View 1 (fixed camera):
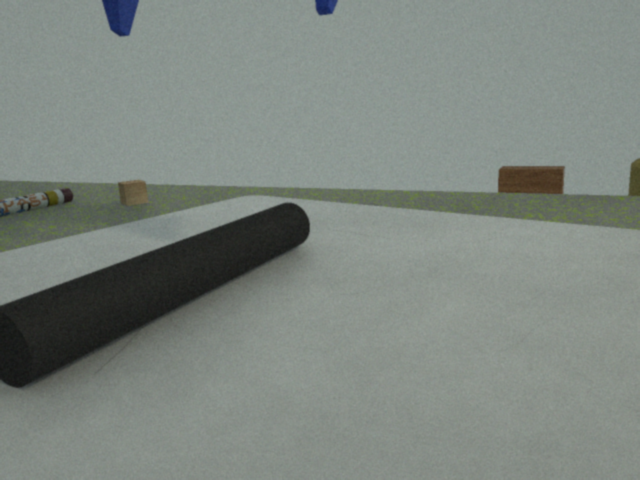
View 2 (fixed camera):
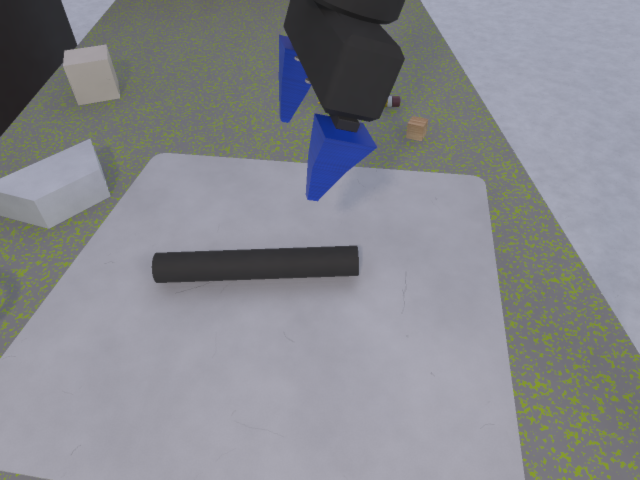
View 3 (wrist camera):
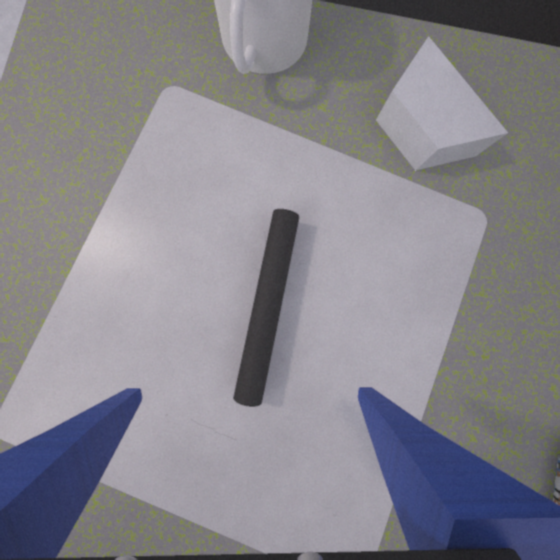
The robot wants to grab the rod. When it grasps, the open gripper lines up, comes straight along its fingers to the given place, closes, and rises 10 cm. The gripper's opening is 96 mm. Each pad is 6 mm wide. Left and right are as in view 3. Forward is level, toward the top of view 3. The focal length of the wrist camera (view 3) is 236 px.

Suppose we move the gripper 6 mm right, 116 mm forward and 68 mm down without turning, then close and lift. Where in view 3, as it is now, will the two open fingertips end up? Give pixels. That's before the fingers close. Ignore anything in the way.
(206, 203) and (330, 205)

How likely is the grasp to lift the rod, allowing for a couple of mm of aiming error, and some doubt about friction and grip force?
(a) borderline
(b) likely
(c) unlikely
c
